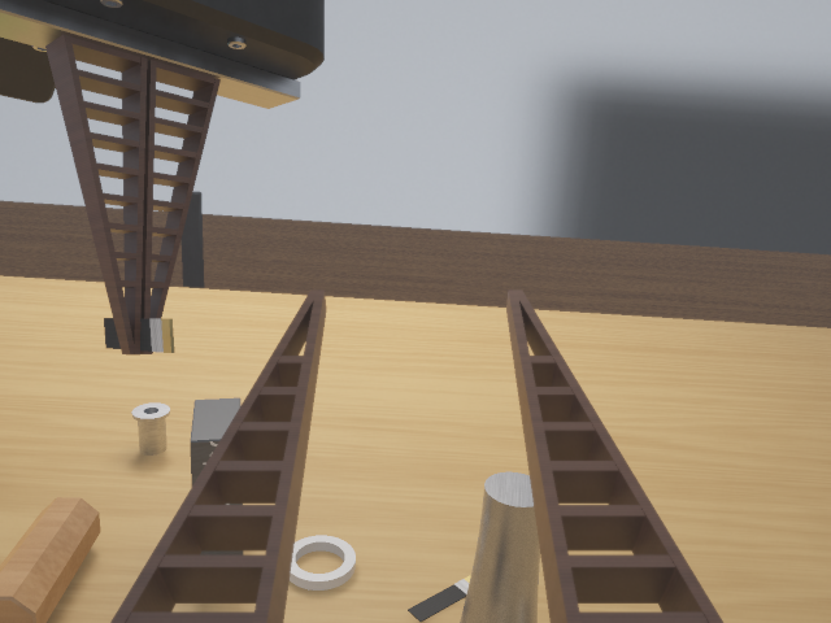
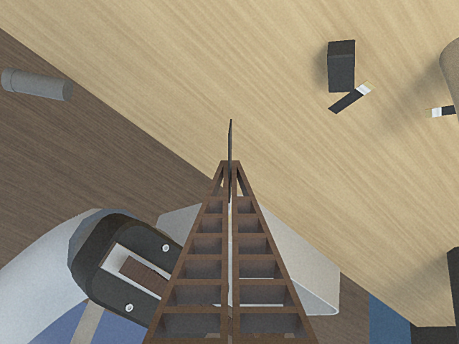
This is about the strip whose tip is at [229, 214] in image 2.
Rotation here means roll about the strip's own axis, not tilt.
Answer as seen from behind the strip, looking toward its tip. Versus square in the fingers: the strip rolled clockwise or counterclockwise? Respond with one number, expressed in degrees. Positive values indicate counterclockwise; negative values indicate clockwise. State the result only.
-4
